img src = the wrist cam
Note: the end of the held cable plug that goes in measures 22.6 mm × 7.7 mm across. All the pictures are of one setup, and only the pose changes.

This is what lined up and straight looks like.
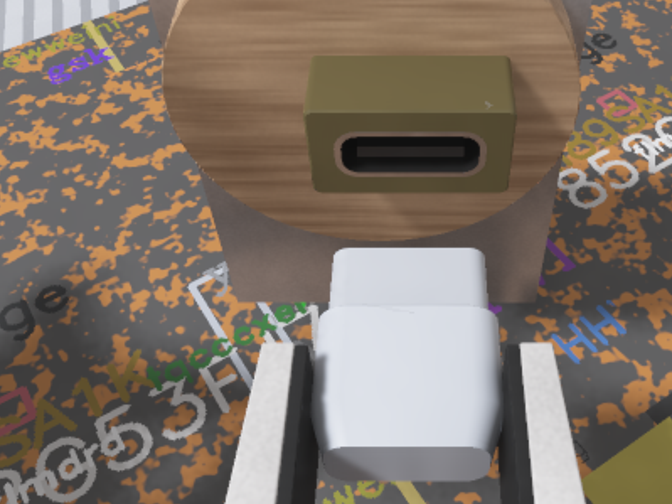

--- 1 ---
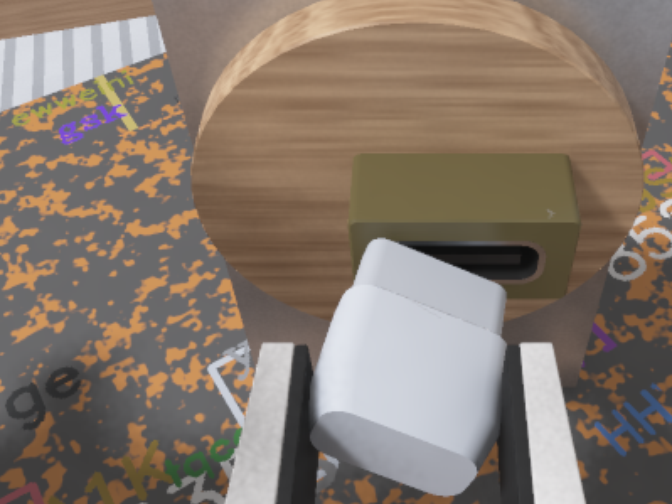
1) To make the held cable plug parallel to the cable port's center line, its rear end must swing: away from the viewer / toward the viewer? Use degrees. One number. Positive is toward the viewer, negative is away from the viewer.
-8

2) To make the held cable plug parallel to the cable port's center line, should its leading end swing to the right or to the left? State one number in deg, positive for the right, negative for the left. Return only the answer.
-10
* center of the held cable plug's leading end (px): (434, 276)
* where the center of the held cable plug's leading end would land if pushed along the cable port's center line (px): (434, 263)
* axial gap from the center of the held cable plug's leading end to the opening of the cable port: 0.25 cm

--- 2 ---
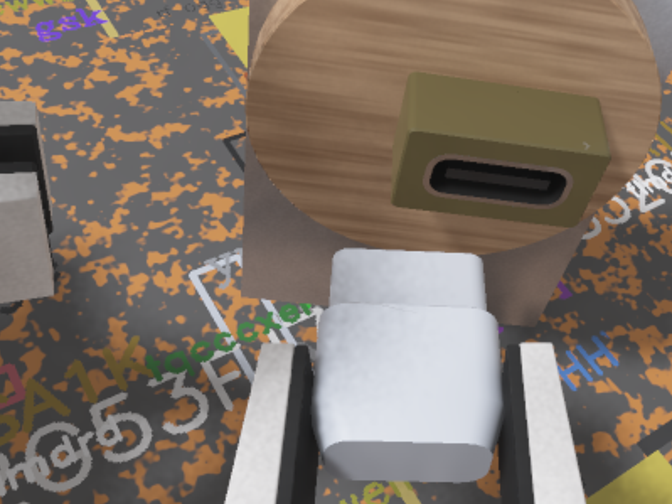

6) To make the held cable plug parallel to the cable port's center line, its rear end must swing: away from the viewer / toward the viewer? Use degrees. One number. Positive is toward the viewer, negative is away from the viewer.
-3

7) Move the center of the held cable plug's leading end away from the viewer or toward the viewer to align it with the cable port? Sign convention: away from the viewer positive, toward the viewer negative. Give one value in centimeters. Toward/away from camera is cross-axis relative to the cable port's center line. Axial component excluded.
+0.45

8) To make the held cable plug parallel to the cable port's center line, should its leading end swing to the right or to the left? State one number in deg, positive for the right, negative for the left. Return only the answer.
+1
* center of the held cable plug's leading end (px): (407, 266)
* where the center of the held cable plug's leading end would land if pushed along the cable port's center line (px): (408, 167)
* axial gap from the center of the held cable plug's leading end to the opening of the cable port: 2.07 cm

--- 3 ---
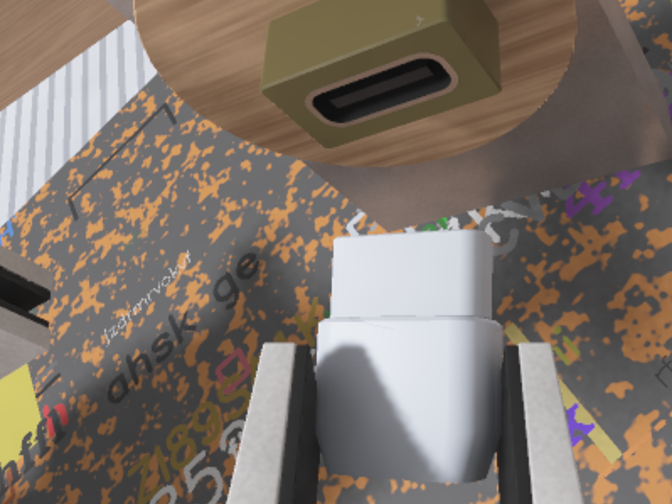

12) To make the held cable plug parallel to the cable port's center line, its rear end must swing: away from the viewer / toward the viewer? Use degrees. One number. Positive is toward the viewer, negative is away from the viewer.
+18

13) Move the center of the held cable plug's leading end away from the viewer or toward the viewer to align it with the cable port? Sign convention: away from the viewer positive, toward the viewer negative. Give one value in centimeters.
+0.32

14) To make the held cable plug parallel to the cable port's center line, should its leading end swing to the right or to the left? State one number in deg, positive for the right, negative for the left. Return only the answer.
0
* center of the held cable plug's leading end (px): (411, 237)
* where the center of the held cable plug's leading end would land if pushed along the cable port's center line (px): (413, 80)
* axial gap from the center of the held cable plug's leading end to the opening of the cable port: 2.78 cm

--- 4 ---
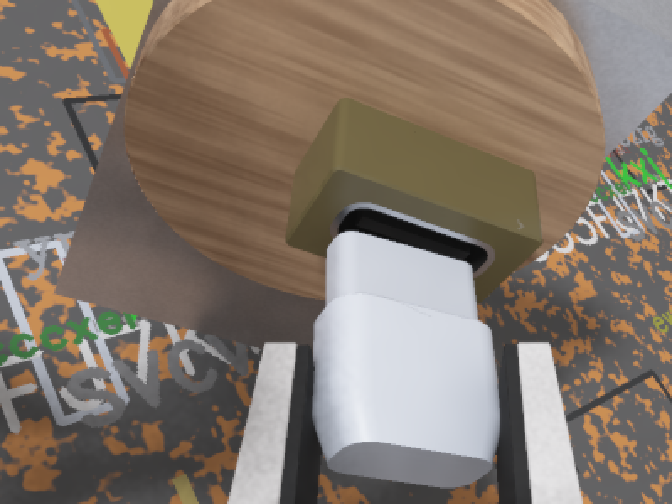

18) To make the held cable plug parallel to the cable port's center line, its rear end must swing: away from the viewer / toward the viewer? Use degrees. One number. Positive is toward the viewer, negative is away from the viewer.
+2

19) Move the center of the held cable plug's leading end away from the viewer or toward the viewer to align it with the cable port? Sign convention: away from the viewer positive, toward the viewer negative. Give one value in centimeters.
-0.17

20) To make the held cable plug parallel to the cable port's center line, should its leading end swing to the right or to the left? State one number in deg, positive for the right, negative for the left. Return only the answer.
+3
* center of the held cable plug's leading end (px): (400, 260)
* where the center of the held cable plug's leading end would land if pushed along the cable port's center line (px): (401, 250)
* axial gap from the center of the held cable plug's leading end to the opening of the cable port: 0.17 cm

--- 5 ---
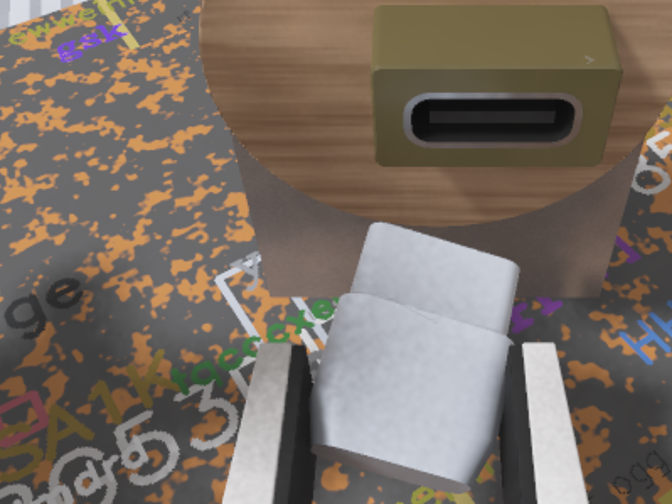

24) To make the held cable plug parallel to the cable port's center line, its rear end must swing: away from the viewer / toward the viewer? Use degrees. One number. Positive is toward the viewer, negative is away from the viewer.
+12

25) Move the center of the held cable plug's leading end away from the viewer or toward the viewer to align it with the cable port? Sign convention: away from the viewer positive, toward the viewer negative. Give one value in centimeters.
-1.26

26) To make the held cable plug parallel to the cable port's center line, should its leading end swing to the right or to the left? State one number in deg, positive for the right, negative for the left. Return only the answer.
-14
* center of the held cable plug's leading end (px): (443, 251)
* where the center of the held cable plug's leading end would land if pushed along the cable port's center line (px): (441, 183)
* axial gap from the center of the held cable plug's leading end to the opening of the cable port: 1.34 cm

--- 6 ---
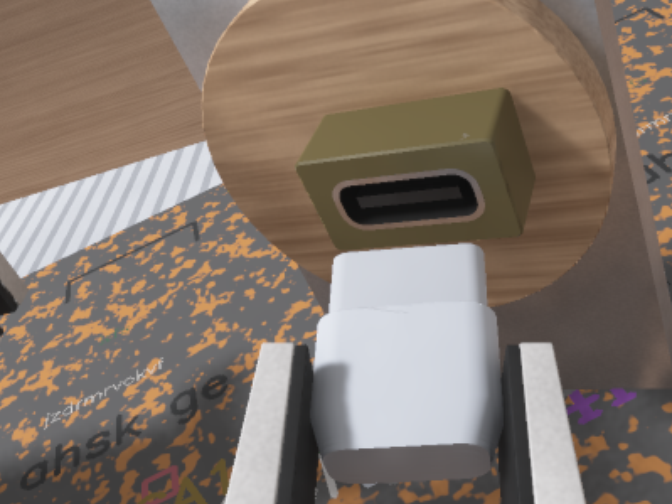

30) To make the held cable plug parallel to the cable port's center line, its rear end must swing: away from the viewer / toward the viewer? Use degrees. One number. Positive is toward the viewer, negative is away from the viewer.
+3

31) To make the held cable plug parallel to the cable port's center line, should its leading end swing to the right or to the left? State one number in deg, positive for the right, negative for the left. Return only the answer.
+16
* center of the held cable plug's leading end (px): (409, 262)
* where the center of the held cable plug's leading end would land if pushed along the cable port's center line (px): (429, 209)
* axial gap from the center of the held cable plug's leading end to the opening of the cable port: 1.25 cm

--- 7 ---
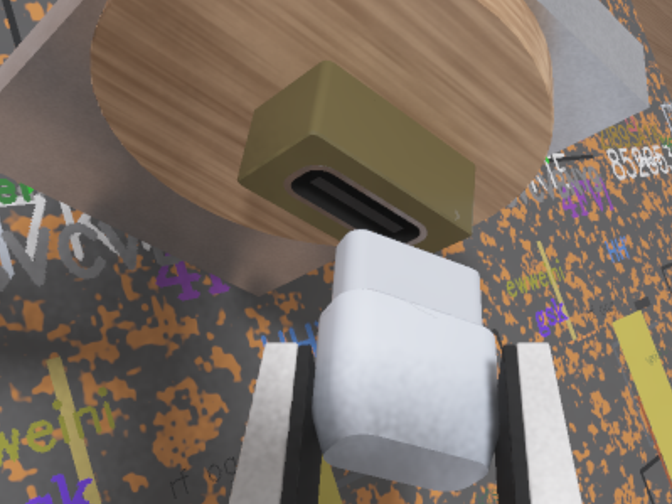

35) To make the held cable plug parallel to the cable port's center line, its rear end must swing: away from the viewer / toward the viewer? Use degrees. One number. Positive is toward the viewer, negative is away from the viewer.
-7

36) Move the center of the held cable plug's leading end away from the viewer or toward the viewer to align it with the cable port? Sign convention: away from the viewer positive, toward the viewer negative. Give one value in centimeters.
+0.22

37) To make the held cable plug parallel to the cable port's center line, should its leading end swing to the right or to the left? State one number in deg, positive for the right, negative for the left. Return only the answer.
+4
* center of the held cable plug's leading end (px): (409, 262)
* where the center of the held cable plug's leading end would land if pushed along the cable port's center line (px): (414, 209)
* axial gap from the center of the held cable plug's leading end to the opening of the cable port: 0.98 cm
